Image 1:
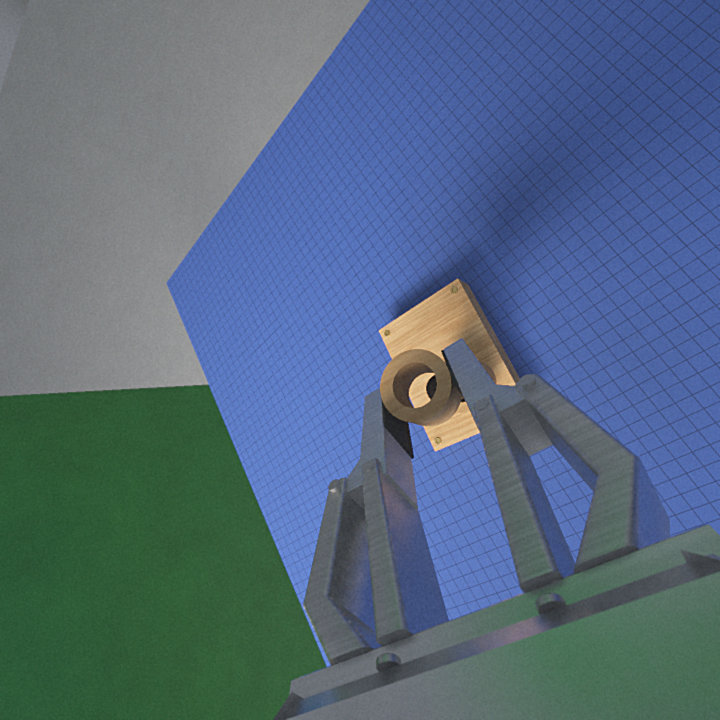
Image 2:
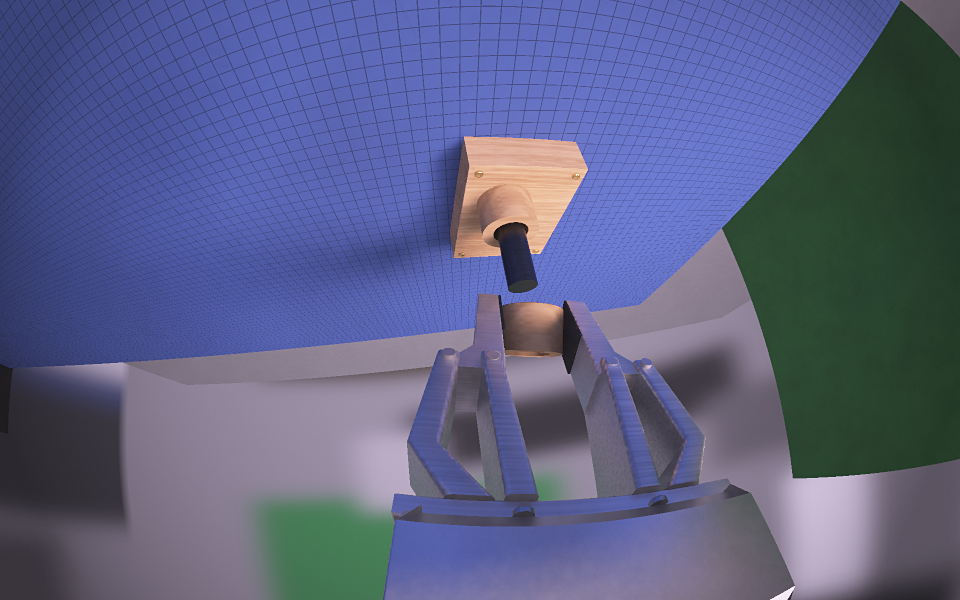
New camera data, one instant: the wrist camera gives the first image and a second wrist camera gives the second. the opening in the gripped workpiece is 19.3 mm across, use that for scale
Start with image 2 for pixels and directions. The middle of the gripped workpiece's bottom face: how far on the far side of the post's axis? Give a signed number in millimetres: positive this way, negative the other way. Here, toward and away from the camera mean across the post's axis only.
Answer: 0
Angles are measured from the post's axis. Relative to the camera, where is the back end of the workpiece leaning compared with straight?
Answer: Away from the camera
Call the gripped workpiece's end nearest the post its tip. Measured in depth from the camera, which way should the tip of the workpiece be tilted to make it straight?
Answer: Away from the camera
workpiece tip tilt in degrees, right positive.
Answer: 13
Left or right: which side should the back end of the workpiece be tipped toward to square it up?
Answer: Right
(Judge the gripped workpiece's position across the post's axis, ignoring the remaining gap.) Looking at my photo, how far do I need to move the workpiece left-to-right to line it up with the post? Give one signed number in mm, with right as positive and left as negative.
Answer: -2 mm
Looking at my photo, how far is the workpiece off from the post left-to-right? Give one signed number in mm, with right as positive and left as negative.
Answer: +2 mm
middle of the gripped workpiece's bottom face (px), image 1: (428, 393)
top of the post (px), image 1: (440, 388)
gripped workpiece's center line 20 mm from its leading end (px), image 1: (415, 385)
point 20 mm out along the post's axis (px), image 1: (424, 391)
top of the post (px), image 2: (523, 286)
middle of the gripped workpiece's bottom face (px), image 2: (531, 309)
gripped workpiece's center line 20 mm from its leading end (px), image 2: (529, 351)
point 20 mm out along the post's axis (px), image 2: (531, 324)
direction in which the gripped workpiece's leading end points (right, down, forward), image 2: [0.07, -0.97, 0.25]
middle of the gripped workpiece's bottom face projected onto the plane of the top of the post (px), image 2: (526, 286)
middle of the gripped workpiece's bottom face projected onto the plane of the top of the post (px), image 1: (438, 391)
